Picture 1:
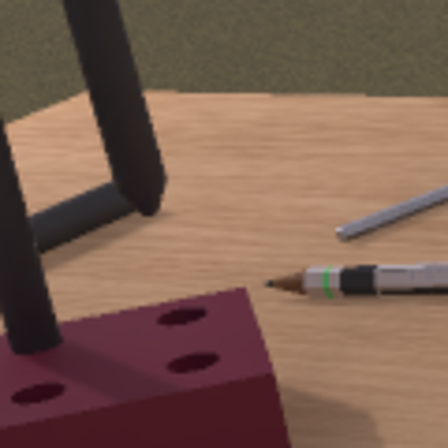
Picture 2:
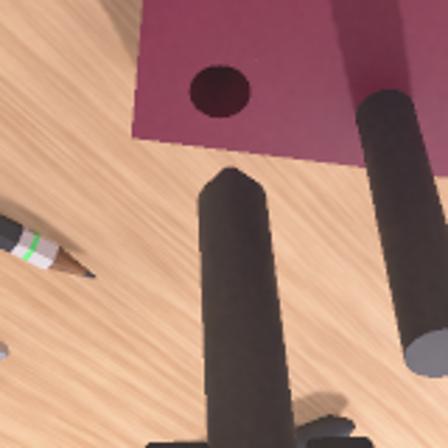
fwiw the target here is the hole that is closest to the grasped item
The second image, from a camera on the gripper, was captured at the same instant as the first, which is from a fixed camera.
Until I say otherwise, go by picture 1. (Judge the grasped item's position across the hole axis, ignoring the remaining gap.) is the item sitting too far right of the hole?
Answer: no
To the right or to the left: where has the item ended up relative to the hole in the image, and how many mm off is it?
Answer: To the left, 2 mm
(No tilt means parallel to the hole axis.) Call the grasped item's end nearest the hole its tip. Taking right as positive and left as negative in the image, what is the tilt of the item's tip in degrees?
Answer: 2°
